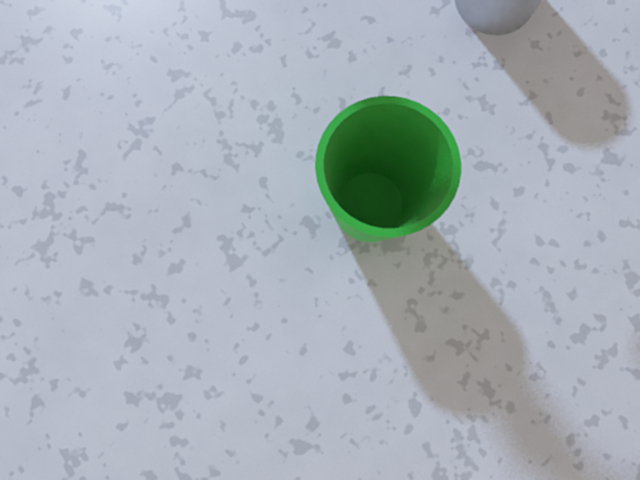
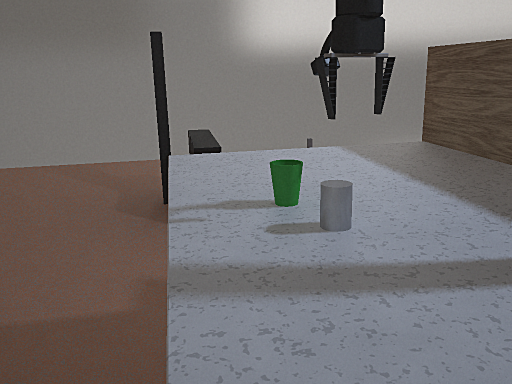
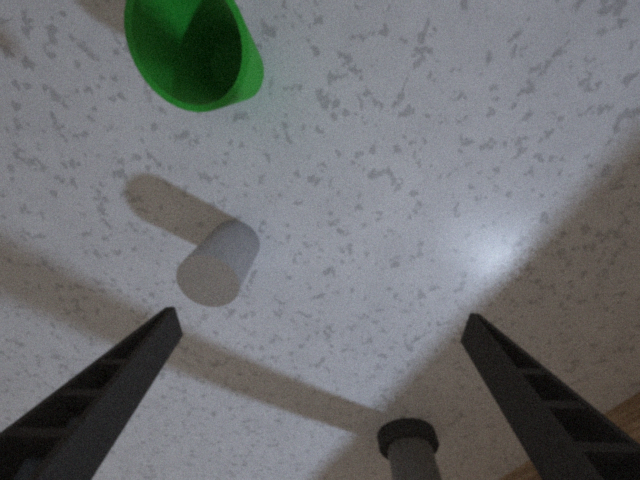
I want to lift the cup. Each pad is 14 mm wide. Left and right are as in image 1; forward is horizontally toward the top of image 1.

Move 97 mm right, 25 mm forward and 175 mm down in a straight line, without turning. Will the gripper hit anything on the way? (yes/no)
yes
